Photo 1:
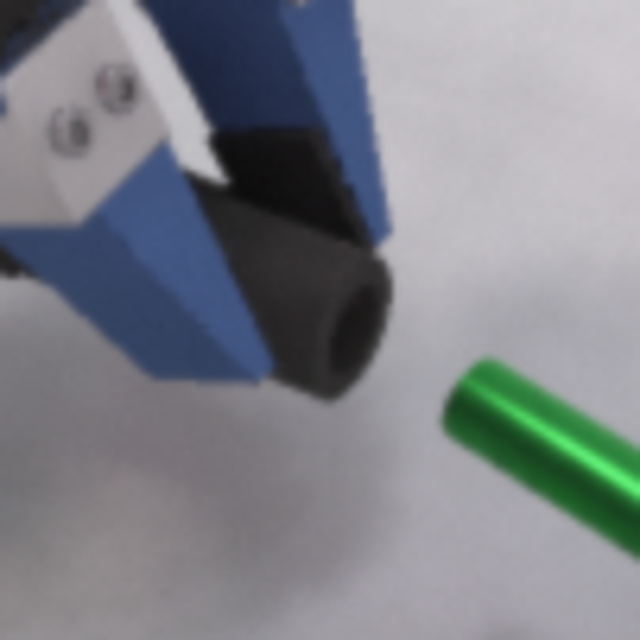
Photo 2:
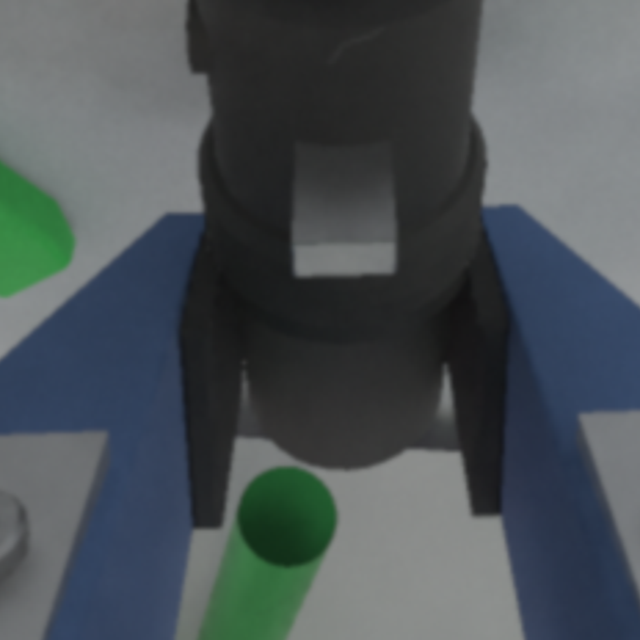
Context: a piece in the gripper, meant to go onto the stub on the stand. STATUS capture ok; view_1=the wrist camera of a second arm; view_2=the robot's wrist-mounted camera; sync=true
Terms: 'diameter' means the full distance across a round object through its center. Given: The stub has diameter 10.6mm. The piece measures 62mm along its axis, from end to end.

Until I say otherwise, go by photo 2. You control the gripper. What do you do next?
Swing the piece's rear end 11° right and 5° away from the camera, pivoting on its leading end. Move the piece 4.1 mm toward the camera. Then guide it straight on.
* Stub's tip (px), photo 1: (472, 398)
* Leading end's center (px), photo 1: (354, 330)
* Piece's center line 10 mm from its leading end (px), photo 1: (282, 301)
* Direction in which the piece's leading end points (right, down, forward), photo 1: [0.88, 0.38, -0.28]
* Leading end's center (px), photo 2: (346, 377)
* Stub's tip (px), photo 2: (287, 514)
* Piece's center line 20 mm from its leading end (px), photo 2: (344, 246)
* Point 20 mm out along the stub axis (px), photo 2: (325, 416)
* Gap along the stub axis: 20.7 mm
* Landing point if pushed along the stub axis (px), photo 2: (306, 480)
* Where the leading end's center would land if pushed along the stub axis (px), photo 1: (484, 413)

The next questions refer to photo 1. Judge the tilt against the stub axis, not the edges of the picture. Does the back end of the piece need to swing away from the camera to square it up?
Yes
